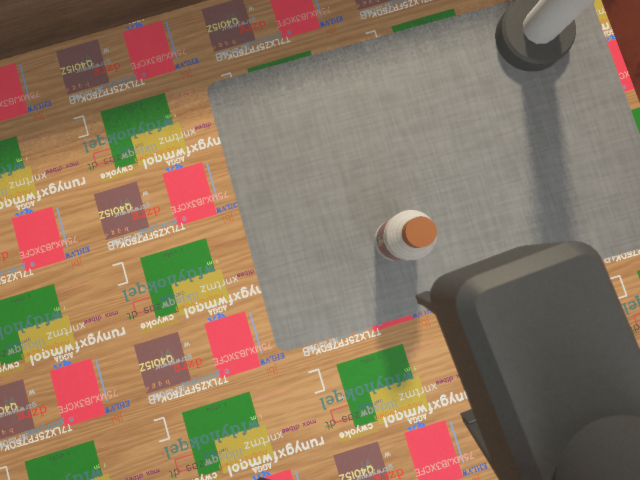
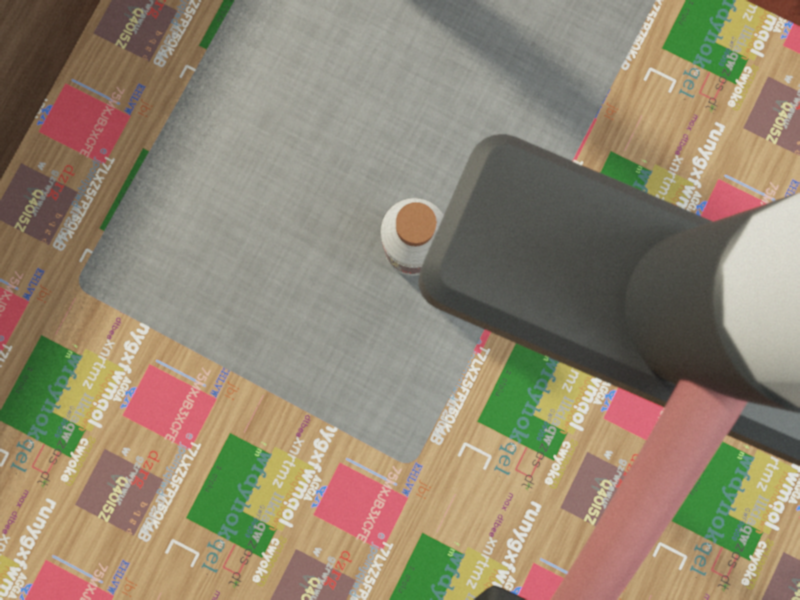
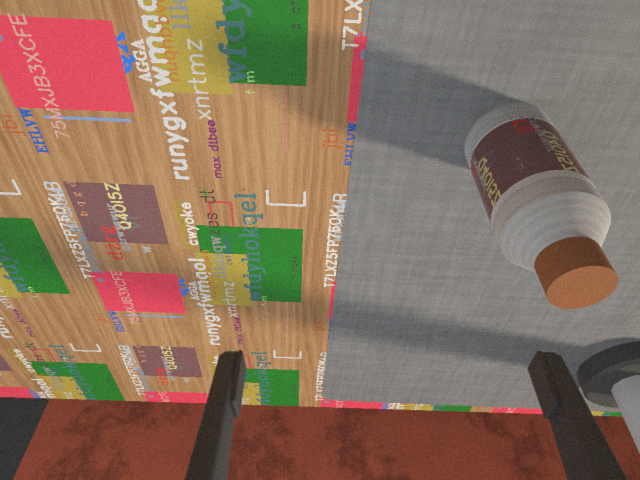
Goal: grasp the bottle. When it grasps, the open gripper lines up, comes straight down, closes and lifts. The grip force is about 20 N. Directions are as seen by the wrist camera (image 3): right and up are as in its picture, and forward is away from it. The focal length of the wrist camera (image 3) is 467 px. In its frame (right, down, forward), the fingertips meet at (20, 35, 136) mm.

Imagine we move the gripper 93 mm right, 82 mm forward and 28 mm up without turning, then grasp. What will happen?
It's held firmly, and lifts cleanly.

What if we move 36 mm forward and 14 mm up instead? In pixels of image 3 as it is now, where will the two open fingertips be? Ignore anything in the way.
(260, 296) and (486, 296)

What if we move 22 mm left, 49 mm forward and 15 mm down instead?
(208, 365) and (418, 366)

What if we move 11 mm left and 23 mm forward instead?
(223, 341) and (467, 341)
